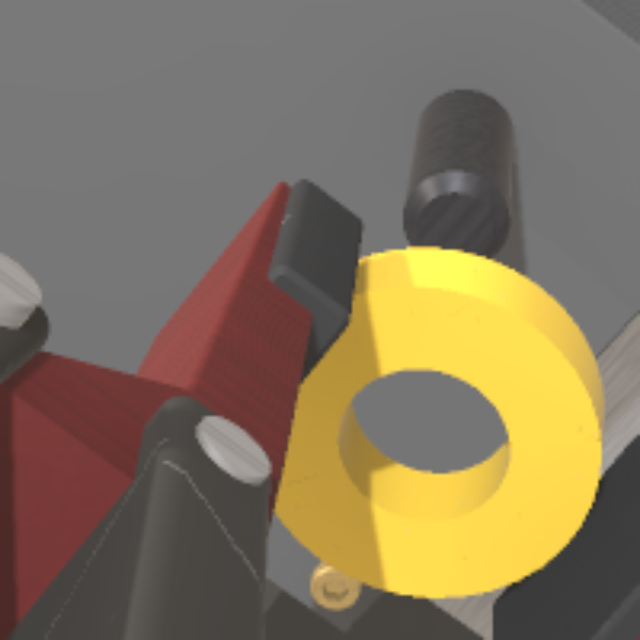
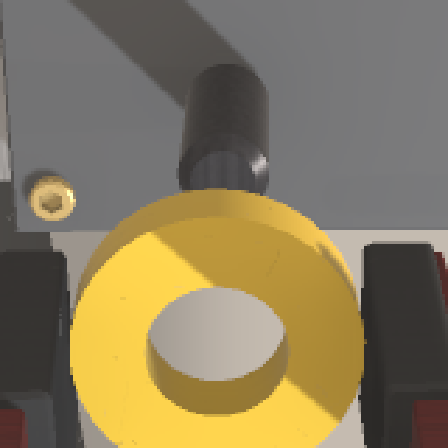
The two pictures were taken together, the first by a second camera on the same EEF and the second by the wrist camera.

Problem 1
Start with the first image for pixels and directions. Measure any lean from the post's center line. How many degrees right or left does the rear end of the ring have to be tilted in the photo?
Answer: 3° right.

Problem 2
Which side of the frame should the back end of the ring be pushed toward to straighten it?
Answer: Right

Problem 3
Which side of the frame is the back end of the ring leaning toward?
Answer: Left
